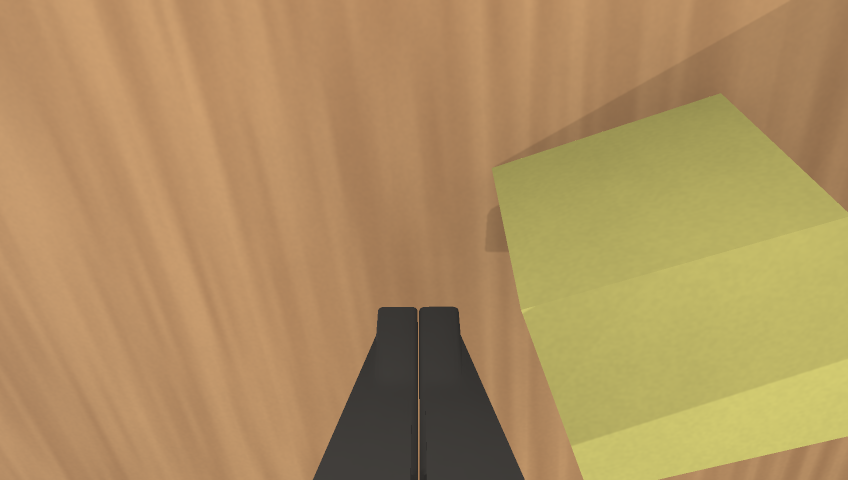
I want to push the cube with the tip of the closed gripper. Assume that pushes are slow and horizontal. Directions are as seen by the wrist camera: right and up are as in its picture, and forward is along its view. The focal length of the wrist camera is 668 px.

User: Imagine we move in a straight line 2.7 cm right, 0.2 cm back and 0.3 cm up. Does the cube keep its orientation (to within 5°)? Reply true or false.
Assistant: false

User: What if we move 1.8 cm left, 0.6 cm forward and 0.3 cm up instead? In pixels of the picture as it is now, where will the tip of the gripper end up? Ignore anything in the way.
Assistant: [312, 305]
